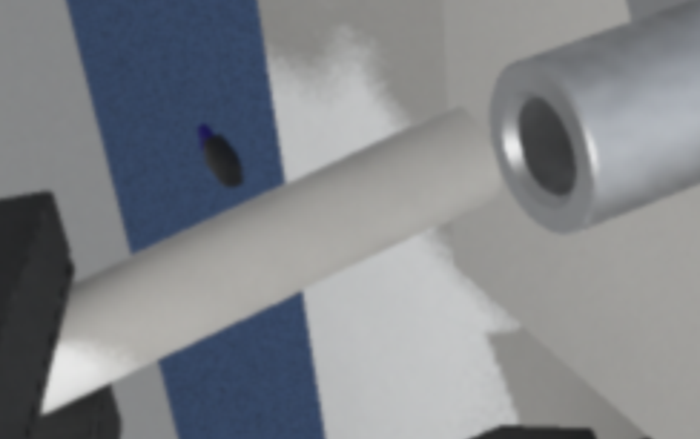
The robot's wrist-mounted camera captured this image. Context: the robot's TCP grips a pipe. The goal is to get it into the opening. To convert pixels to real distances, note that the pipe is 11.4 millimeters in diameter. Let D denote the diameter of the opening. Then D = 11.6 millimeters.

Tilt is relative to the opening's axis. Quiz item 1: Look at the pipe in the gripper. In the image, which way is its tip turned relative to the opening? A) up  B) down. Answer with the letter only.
A
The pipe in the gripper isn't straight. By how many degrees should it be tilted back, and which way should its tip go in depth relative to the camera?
7°, tip away from the camera
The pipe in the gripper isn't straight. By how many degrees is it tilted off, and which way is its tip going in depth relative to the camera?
7°, tip toward the camera
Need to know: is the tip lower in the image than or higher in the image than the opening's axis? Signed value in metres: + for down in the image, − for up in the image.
-0.0024
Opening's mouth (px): (538, 150)
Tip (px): (473, 152)
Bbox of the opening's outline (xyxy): [509, 100, 569, 199]
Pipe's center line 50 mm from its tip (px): (65, 344)
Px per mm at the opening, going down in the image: 8.8
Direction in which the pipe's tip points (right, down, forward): [0.90, -0.43, 0.10]
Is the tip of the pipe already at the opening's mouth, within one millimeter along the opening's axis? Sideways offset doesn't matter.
No
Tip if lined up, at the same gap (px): (479, 172)
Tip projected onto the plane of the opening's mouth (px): (532, 130)
